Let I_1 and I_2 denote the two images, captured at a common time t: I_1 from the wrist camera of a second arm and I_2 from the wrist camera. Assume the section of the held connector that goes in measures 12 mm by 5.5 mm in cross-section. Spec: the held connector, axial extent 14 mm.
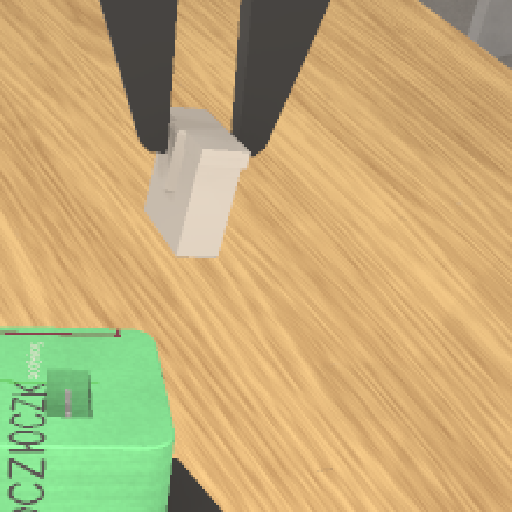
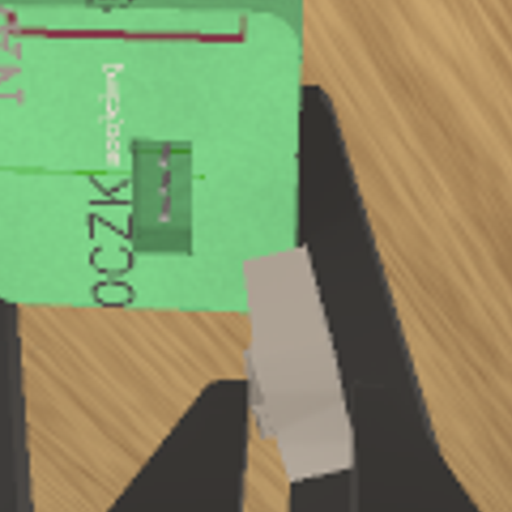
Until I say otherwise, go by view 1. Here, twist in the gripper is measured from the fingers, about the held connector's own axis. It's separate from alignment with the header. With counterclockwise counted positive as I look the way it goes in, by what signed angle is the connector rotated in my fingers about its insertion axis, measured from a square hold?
14°

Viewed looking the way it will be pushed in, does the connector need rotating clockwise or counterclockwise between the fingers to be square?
clockwise

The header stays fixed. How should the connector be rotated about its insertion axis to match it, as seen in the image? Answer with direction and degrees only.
clockwise 14 degrees

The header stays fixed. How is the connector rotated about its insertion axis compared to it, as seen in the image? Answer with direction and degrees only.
counterclockwise 14 degrees

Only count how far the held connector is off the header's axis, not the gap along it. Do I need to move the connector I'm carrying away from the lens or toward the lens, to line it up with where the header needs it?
I need to move it toward the lens.

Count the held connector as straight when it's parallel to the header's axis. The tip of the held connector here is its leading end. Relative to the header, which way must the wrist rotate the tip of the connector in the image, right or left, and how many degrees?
Right, 8 degrees

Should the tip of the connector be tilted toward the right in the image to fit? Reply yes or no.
yes

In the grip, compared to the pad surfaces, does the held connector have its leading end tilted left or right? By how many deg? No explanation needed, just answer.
Left, 7 degrees
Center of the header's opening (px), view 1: [68, 392]
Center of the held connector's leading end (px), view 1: [179, 234]
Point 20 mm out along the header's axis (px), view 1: [73, 252]
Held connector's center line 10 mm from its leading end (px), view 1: [196, 161]
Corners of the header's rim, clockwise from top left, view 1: [46, 368], [89, 369], [93, 417], [45, 416]
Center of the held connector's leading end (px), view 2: [289, 306]
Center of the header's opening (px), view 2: [162, 198]
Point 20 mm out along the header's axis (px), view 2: [141, 297]
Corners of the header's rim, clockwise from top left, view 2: [130, 139], [192, 141], [193, 255], [133, 252]
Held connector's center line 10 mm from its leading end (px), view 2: [301, 379]
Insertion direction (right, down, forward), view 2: [-0.01, -0.40, 0.92]
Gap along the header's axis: 22.3 mm
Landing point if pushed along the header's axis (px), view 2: [294, 193]
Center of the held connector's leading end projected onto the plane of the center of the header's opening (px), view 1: [165, 390]

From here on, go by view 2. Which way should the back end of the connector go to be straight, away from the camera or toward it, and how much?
Toward the camera, 6 degrees.
